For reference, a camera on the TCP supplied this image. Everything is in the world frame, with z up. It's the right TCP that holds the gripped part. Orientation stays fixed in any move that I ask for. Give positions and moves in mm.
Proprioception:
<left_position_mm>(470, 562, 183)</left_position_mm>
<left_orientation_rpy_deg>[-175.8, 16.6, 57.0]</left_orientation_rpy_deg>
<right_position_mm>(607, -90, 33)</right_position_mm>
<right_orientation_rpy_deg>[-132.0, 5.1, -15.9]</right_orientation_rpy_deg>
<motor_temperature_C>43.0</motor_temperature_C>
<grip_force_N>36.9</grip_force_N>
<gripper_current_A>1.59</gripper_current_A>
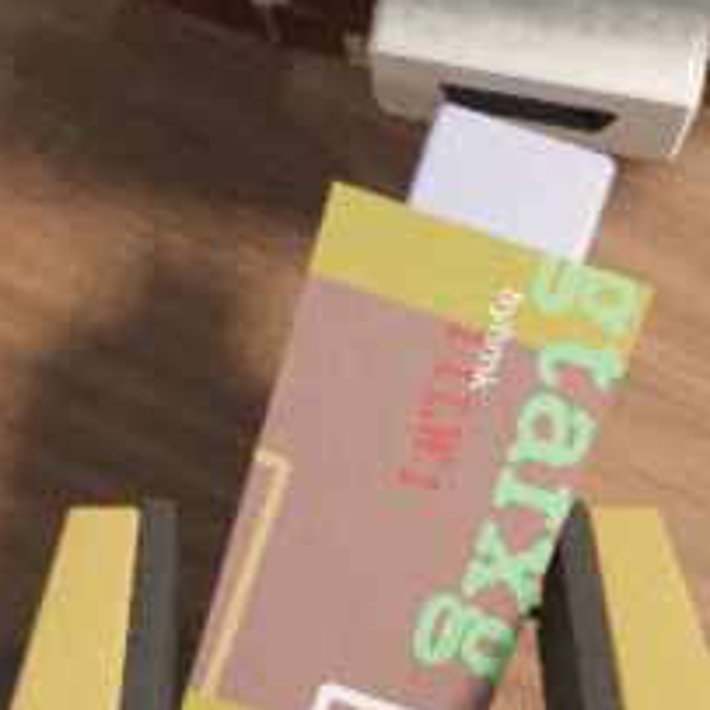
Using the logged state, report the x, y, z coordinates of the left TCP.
(470, 562, 183)
